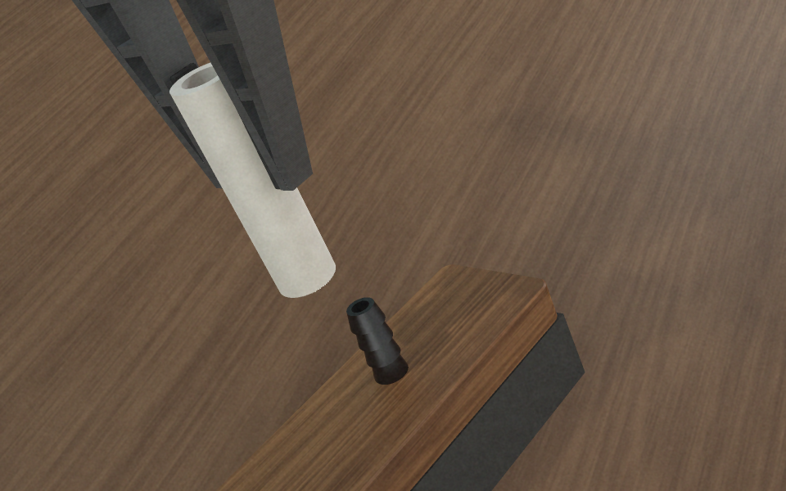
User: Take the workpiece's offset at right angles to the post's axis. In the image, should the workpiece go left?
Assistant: No

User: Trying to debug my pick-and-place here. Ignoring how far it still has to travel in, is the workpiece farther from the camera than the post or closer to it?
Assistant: Farther

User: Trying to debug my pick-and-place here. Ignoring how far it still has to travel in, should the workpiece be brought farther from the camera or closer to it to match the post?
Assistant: Closer

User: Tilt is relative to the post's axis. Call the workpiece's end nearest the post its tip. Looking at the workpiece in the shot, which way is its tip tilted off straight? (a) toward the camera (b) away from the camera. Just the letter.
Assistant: b
